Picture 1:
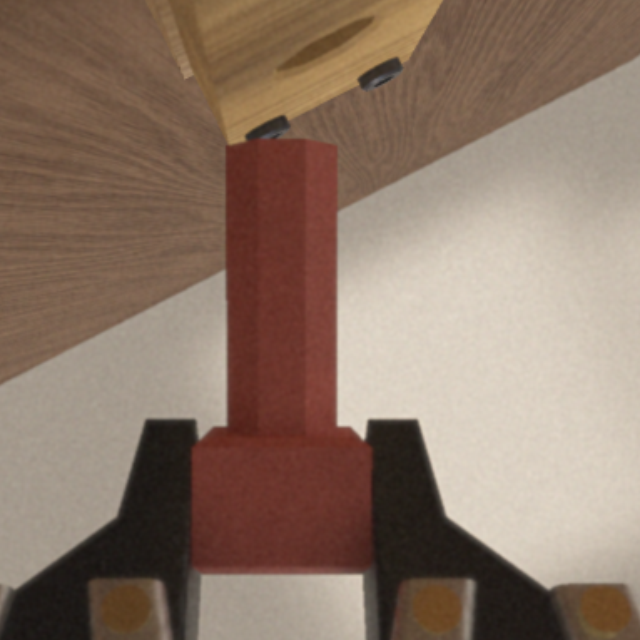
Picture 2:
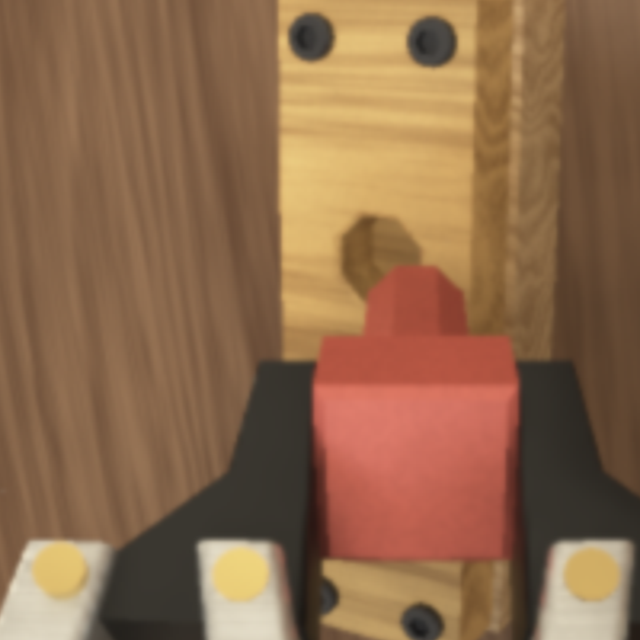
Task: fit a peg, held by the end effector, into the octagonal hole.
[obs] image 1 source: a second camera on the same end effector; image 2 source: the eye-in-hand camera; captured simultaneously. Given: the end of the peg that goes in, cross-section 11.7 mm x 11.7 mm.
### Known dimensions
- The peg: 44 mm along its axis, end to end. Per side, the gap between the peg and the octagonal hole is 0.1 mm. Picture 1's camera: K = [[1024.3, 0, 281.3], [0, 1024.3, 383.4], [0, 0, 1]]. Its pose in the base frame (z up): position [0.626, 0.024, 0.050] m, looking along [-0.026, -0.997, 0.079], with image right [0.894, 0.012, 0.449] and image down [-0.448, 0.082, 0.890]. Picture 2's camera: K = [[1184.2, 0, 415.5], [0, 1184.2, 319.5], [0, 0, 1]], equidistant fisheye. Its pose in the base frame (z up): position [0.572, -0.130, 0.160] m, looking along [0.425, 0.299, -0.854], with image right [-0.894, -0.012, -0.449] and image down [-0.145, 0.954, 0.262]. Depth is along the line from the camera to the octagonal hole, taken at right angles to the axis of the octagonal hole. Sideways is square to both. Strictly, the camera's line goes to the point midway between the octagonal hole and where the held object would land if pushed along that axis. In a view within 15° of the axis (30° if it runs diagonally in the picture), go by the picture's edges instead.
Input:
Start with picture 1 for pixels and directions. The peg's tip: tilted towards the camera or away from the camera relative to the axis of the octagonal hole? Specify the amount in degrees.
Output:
6.7° away

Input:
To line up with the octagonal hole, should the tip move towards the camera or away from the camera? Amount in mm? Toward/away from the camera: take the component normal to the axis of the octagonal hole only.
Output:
4.2 mm away

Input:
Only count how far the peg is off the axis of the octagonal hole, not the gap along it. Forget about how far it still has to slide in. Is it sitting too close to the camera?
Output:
Yes

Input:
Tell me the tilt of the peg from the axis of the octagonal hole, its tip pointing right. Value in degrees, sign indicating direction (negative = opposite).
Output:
26.1

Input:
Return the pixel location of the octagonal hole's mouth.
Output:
[328, 48]

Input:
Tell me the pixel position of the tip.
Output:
[281, 150]

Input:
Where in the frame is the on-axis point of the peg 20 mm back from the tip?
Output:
[281, 337]

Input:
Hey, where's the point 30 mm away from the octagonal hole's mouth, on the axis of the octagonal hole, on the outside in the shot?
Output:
[447, 294]

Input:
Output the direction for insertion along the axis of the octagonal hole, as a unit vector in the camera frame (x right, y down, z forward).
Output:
[-0.45, -0.89, -0.08]

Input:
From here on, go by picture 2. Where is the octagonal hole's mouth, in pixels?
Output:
[377, 262]

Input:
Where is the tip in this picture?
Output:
[416, 311]

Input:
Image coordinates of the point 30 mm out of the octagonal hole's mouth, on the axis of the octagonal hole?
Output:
[247, 323]

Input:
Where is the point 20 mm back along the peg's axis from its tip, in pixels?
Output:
[416, 375]

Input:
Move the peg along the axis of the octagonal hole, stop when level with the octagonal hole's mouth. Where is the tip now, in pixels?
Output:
[443, 295]

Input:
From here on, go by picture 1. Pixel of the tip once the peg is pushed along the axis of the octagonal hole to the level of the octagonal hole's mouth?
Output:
[248, 82]

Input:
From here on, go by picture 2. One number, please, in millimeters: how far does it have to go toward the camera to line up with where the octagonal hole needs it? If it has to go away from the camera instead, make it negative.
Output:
-6.6 mm

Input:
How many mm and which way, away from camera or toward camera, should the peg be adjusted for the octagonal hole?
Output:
6.6 mm away from the camera.

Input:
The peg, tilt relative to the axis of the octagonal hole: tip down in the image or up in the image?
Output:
up

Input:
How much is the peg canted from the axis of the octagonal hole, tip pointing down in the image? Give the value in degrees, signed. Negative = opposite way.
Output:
-16.2
